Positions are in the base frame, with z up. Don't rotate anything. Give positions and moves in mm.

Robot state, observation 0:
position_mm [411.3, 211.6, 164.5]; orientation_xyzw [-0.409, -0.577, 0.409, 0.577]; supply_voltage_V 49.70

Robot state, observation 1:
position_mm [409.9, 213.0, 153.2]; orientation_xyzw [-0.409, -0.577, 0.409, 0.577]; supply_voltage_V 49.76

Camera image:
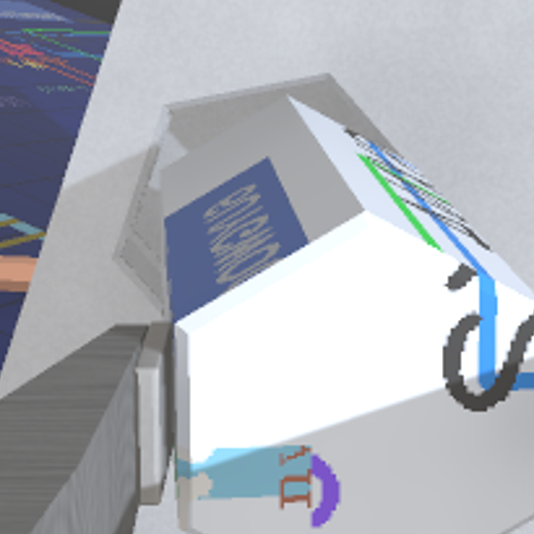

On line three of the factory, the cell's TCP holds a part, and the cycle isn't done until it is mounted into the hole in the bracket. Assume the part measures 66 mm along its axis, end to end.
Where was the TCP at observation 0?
[411.3, 211.6, 164.5]
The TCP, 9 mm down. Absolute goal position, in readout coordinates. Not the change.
[409.9, 213.0, 144.2]
